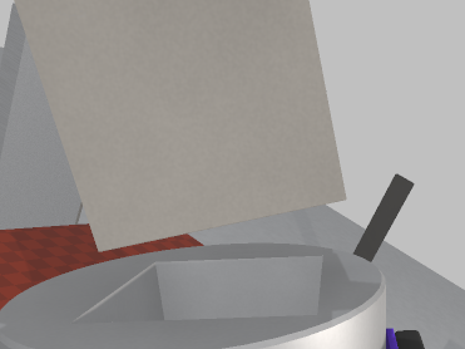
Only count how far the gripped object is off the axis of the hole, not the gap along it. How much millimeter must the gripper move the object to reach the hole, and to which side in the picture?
5.6 mm to the left
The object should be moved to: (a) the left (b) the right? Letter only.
a
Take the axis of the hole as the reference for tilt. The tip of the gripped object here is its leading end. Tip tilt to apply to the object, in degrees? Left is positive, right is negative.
+8.2°
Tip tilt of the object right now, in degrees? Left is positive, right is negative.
-8.2°
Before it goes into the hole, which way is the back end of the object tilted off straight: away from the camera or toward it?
The back end is tilted 4.8° away from the camera.
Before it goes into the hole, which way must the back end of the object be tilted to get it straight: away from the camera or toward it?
The back end must be tilted 4.8° toward the camera.
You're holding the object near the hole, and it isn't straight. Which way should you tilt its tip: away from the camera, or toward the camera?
away
